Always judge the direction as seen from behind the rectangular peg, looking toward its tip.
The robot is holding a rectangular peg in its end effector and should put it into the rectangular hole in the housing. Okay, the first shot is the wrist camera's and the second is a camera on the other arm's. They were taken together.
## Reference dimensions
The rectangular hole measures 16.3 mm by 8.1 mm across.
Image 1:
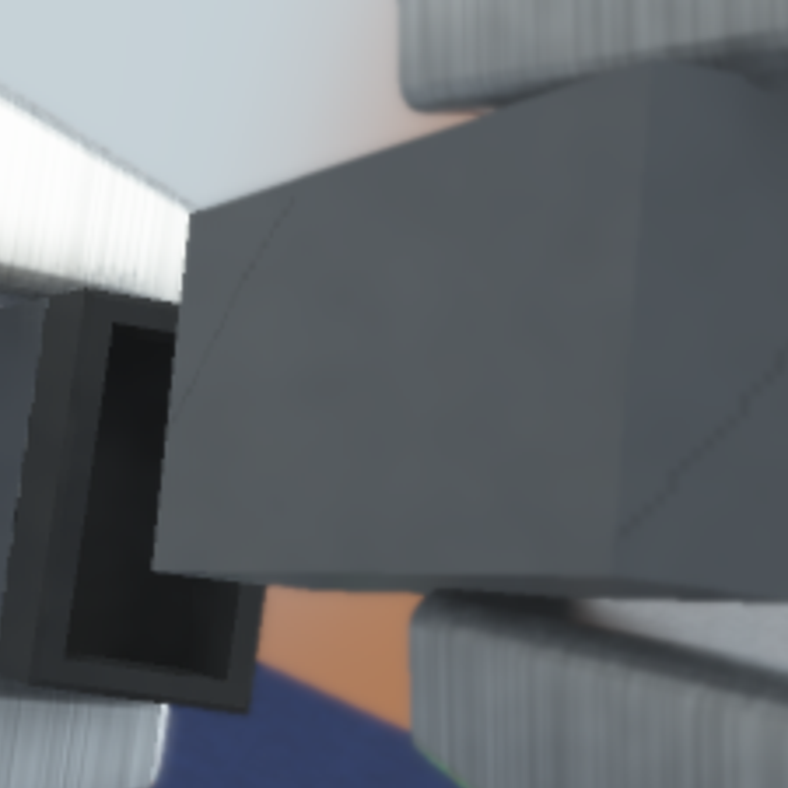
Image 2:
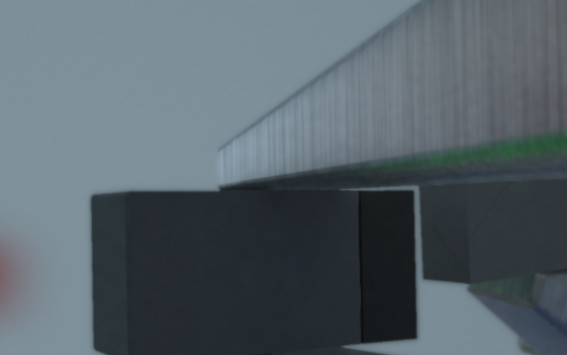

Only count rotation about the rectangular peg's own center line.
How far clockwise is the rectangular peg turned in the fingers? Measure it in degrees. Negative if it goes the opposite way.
10.2
